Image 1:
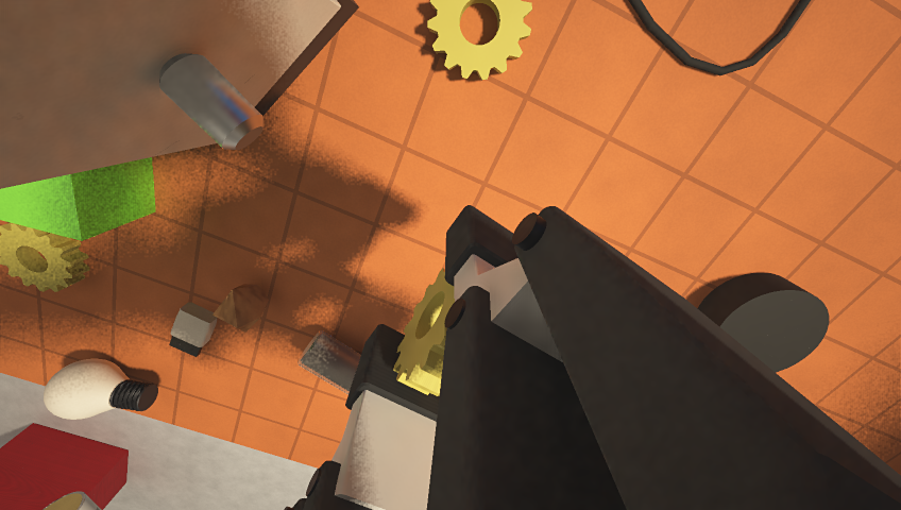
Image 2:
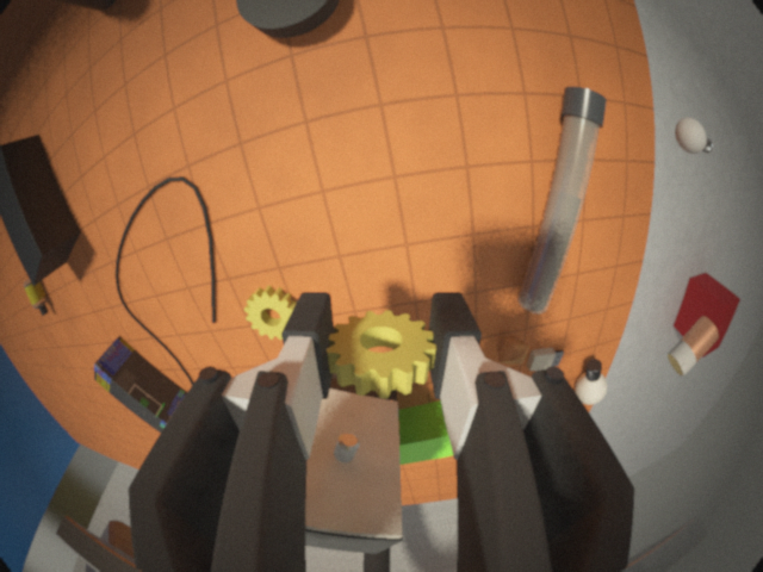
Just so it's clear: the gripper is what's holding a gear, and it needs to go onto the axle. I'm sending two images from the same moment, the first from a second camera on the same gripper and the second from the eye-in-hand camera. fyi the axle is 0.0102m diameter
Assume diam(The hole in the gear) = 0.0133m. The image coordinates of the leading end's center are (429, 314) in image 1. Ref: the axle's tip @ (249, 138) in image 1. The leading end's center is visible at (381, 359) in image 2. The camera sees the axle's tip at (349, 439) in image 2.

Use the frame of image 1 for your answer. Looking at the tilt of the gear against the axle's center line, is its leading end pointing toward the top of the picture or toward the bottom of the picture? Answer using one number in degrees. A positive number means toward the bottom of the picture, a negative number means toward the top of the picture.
15.0
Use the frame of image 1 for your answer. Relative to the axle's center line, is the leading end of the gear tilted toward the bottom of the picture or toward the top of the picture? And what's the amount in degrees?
down, 15.0°
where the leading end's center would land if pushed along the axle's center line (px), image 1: (249, 136)
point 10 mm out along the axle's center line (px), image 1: (287, 176)
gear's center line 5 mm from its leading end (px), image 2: (381, 347)
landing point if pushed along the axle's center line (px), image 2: (348, 440)
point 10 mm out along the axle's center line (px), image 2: (354, 429)
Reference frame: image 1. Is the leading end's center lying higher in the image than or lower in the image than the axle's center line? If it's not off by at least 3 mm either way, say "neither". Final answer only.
neither
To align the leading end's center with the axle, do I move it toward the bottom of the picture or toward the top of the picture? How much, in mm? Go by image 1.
down, 0.3 mm
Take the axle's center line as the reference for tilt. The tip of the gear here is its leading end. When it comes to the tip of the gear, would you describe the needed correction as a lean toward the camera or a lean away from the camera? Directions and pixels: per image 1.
Toward
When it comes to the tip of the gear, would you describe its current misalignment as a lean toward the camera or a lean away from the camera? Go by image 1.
Away
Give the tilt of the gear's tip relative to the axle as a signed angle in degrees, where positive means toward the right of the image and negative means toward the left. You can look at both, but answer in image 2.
+15.8°
